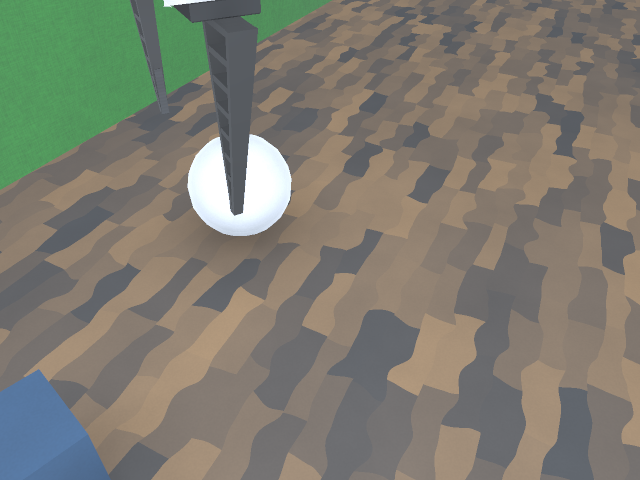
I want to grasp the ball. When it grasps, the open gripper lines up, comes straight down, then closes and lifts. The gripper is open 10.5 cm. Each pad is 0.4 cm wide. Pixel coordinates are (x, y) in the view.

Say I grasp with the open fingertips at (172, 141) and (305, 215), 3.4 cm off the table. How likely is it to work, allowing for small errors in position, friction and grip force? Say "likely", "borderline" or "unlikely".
likely
